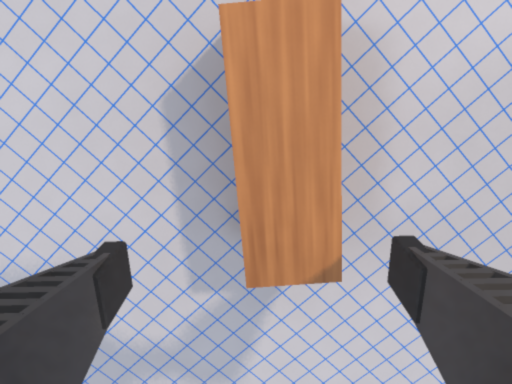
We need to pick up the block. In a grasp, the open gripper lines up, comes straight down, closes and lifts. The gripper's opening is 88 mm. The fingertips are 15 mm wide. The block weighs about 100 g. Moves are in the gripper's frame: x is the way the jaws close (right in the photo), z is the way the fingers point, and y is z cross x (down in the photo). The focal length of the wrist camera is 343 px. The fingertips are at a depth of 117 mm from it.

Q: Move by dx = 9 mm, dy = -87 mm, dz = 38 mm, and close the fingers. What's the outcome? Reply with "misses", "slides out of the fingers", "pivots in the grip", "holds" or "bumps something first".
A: holds

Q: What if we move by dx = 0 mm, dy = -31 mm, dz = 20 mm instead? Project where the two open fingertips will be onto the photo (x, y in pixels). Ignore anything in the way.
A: (137, 162) and (377, 157)

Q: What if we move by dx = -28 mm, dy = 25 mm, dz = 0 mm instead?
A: (62, 328) and (304, 323)

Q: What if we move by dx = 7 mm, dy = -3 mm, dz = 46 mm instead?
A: (178, 208) and (367, 204)

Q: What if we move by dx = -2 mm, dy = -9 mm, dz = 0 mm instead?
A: (120, 240) and (385, 235)
